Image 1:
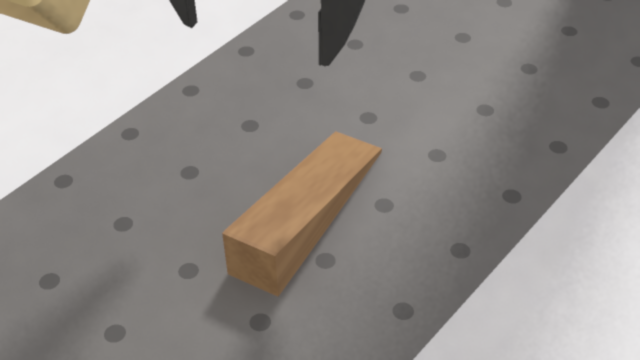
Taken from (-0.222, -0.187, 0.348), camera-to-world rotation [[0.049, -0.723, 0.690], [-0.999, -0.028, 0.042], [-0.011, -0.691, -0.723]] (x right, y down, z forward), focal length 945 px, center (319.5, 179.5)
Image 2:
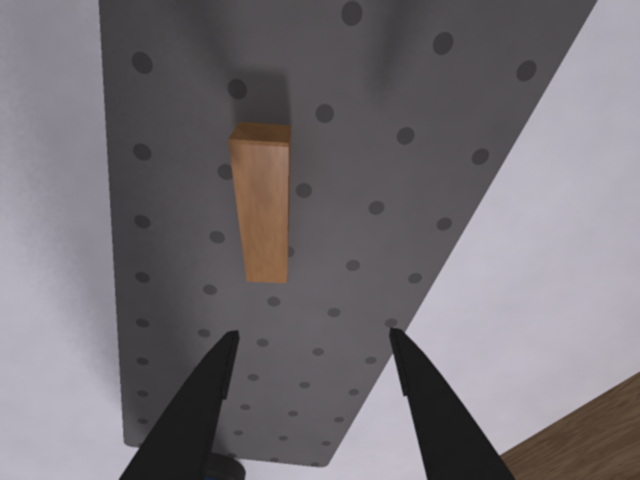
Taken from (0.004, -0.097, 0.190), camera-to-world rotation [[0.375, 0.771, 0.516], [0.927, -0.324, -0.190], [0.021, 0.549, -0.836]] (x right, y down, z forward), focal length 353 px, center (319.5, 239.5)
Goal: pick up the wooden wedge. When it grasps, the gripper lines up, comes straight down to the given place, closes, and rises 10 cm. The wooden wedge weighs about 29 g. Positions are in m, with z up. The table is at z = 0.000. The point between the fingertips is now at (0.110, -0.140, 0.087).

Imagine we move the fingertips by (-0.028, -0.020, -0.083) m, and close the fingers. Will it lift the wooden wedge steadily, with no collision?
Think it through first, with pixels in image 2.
Open fingertips: (209, 203) and (317, 202)
Their height above the table: 0.004 m
Way in: clear.
The fingers overlap it by 0.015 m from their tips.
Width at the pads: 0.027 m
Once gripped, the pads press on it head-on.
Weight: about 29 g
Center of mass: (264, 198), 0.006 m horizontally from the middle of where it's gripped
The pads can hold that.
Answer: Yes.
